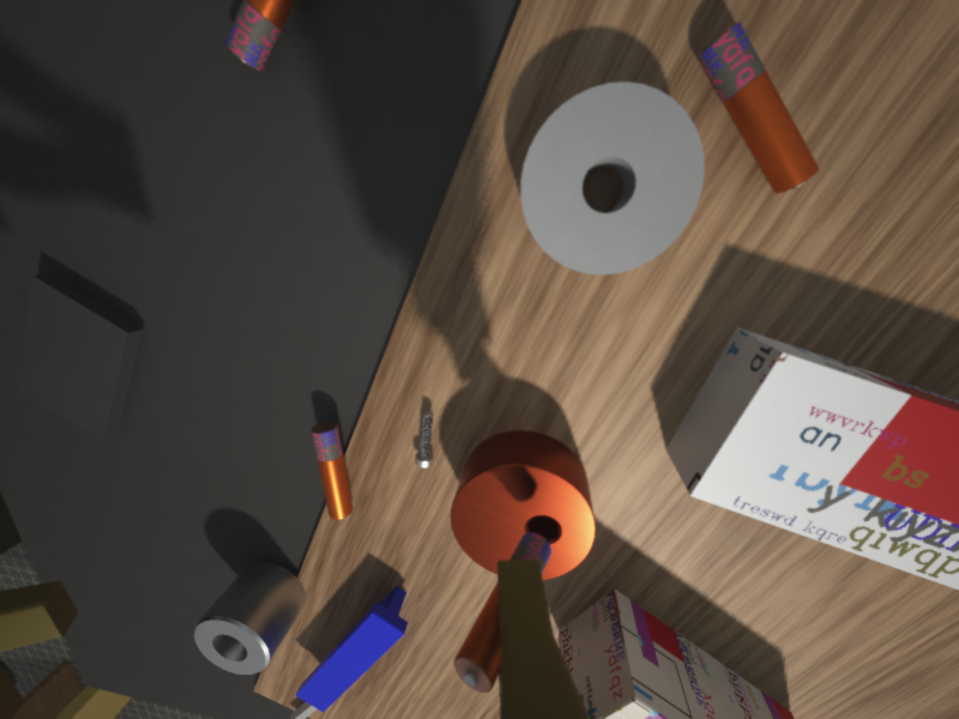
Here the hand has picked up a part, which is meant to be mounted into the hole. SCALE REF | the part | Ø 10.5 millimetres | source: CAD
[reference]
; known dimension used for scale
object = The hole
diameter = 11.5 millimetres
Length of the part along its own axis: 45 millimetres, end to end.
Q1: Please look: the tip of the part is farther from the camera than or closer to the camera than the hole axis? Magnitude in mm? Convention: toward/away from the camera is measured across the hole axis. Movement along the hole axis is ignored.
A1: 4.9 mm closer

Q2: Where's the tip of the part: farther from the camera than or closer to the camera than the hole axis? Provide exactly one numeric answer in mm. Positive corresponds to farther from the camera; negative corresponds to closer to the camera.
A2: -4.9

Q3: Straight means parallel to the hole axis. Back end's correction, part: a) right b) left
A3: a

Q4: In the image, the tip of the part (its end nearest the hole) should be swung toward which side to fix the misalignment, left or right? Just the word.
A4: left

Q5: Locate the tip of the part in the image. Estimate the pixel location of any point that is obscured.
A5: (536, 545)

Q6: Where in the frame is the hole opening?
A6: (543, 530)

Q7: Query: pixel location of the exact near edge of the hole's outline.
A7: (543, 517)

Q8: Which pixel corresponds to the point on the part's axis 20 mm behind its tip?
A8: (512, 593)

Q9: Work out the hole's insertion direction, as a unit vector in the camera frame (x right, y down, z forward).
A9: [0.15, -0.33, 0.93]

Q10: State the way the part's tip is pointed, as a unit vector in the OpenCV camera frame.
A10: [0.47, -0.29, 0.84]

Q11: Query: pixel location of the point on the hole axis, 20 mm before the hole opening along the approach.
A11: (543, 577)

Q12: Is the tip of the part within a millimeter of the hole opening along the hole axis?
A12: No

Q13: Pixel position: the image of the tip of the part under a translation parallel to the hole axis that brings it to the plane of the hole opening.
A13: (537, 518)

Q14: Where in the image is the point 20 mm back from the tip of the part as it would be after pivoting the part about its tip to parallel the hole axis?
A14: (535, 600)
